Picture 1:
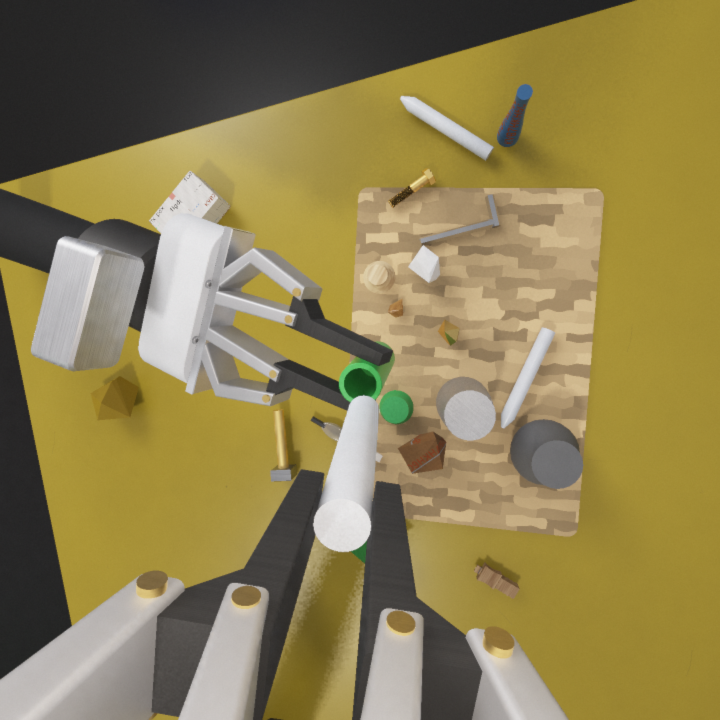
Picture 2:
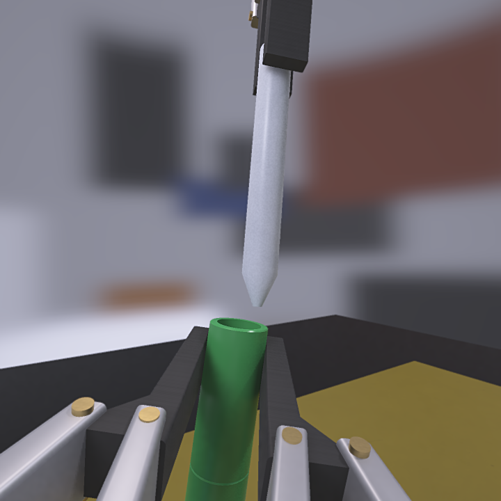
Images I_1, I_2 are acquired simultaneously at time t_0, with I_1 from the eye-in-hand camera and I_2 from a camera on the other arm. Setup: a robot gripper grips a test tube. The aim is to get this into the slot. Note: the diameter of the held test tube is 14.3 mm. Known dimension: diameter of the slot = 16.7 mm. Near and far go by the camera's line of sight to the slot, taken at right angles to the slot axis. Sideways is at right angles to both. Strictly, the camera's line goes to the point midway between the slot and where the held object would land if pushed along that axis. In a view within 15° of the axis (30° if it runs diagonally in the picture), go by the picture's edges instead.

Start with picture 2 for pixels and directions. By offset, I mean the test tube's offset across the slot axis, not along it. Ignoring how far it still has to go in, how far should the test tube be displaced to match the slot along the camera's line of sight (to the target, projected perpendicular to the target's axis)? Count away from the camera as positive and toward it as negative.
-6 mm
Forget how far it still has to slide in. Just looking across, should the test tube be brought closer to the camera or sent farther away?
closer
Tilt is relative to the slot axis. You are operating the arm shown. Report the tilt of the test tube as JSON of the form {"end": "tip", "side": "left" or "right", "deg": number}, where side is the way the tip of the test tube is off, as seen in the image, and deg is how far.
{"end": "tip", "side": "right", "deg": 3}
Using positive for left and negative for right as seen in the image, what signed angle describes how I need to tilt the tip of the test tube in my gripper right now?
3°
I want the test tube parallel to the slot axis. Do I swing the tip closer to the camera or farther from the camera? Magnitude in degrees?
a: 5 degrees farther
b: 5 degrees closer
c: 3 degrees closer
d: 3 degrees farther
a
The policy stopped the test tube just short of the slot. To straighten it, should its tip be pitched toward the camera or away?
Its tip should be pitched away from the camera.
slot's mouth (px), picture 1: [360, 384]
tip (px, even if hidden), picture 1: [365, 403]
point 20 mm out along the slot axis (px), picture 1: [352, 395]
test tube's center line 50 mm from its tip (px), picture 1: [358, 438]
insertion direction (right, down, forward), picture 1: [0.17, -0.20, 0.96]
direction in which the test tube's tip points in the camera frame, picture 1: [0.06, -0.18, 0.98]
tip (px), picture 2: [257, 306]
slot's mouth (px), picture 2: [239, 323]
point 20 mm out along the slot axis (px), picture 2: [246, 270]
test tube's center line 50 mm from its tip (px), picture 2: [266, 184]
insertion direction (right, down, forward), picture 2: [-0.14, 0.99, -0.04]
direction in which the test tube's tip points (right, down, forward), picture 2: [-0.08, 0.99, -0.14]
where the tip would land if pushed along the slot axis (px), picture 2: [255, 323]
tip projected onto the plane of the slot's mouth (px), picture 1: [367, 399]
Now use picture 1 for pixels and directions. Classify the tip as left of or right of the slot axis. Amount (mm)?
right, 7 mm
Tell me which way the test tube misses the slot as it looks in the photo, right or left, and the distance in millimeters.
Right, 7 millimeters
